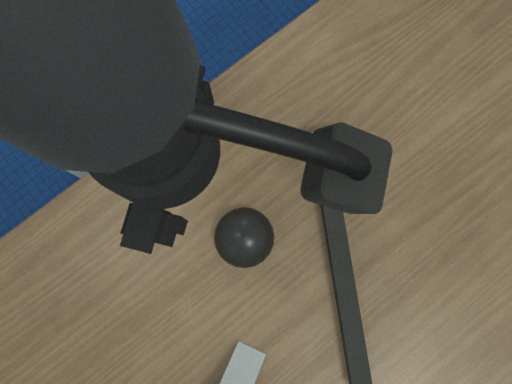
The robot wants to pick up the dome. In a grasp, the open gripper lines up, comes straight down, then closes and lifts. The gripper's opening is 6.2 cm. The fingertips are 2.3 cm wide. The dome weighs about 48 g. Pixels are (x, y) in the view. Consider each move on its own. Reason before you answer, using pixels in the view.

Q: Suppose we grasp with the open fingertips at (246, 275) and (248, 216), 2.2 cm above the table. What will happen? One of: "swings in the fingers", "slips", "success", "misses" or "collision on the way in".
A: Way in: a finger hits the dome at (242, 215).
Answer: collision on the way in

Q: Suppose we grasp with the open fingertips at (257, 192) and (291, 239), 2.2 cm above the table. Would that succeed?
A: Way in: clear.
Between the pads: nothing. They close 0.2 cm to the side of it.
Answer: No.
